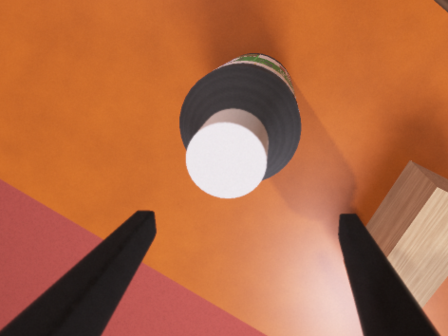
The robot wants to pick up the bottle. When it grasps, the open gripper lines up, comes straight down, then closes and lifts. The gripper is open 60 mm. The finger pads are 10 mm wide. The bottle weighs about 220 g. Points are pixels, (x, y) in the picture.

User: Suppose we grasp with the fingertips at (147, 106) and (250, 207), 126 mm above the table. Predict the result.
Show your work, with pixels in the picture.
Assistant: Way in: clear.
The fingers overlap it by 23 mm from their tips.
They only catch its edge, so the first finger pushes it aside.
Answer: A finger catches its edge, and pushes it aside.
